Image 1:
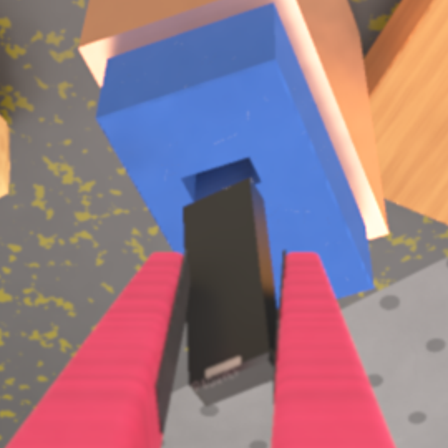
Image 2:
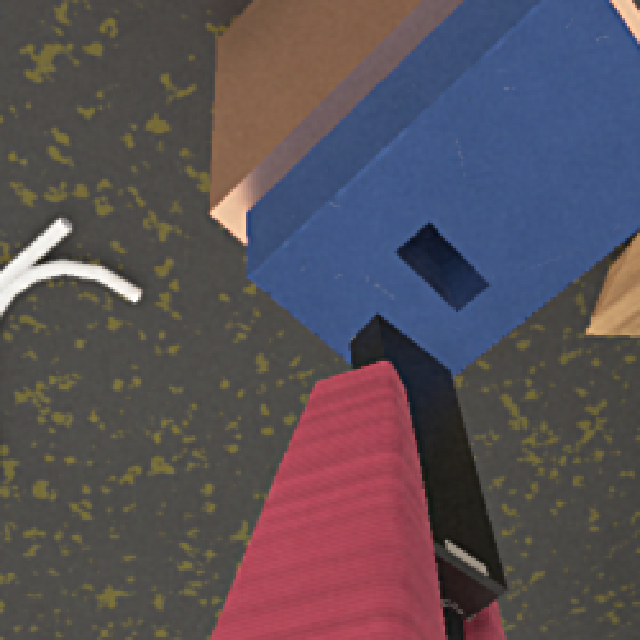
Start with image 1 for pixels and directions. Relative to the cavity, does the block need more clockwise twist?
Yes.

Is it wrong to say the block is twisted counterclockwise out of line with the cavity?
No

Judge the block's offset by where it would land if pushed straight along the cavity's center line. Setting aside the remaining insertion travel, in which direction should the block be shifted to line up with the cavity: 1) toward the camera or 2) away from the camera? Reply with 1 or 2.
2

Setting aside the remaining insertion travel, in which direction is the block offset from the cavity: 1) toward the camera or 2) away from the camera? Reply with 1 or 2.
1

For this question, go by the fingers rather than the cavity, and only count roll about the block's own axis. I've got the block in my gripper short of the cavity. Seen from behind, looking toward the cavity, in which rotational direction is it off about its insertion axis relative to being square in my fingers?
Counter-clockwise

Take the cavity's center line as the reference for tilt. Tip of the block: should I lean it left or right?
Right.
